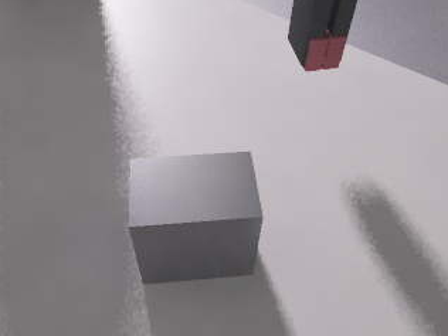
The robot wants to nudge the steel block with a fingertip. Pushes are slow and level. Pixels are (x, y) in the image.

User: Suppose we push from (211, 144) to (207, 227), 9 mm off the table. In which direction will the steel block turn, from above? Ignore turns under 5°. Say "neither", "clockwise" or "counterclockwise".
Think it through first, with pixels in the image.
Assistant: In the image, it goes mostly down.
The center of mass is at (195, 219). Projected to the push's height, it's at (195, 235).
The push's line passes right of the center of mass.
Pushing down, right of the center of mass, turns it clockwise.
Answer: clockwise
